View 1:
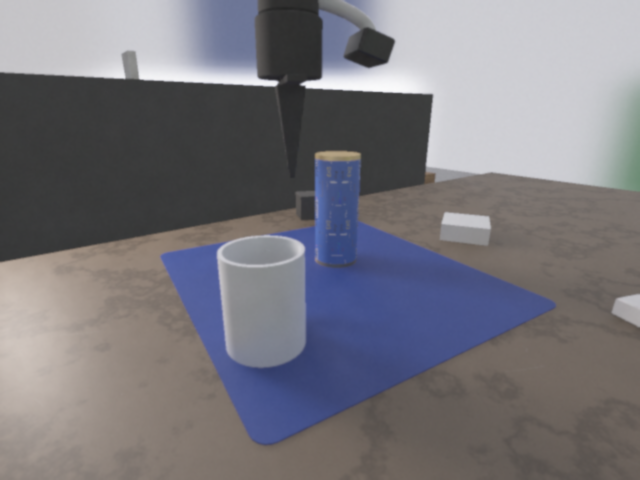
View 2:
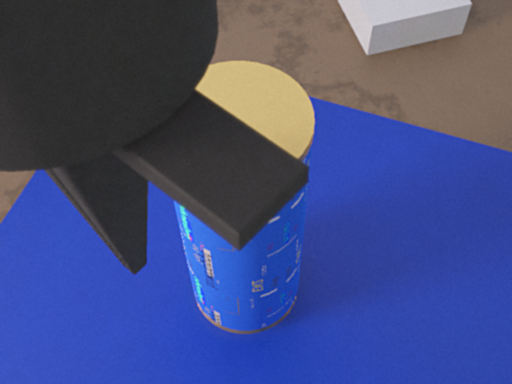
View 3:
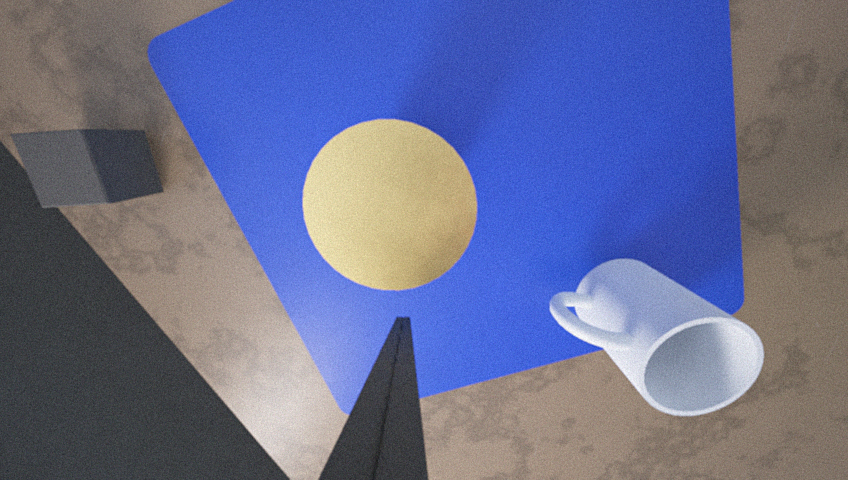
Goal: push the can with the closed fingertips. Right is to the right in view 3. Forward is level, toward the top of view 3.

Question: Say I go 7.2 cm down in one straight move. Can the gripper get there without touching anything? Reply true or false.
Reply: true
